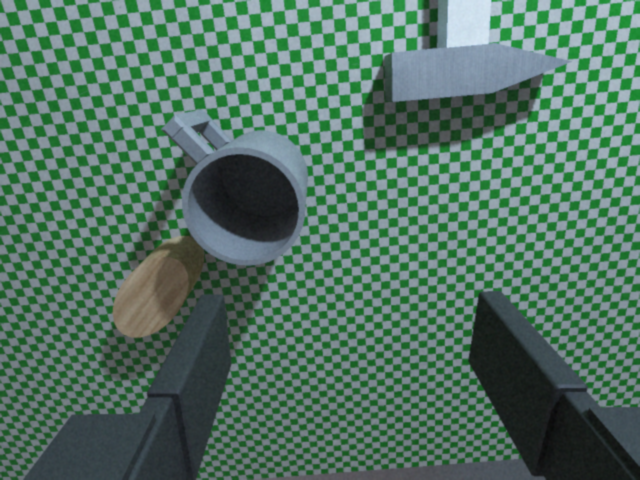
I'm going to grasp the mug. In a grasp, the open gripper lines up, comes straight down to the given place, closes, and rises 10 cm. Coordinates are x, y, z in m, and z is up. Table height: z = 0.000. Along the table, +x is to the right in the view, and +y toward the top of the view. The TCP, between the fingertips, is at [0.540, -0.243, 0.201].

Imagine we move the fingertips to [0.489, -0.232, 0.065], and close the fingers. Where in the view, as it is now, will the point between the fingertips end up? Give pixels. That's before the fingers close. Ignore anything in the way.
[251, 189]

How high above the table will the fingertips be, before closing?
0.065 m

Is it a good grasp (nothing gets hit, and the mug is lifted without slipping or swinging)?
Yes.

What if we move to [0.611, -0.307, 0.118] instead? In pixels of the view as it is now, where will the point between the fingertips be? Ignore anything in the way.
[459, 339]

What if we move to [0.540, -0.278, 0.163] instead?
[341, 347]

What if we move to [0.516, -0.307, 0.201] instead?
[281, 476]

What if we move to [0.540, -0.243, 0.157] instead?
[341, 267]

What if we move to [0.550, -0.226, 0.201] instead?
[387, 279]

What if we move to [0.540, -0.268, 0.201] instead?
[348, 392]

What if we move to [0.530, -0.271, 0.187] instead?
[318, 370]
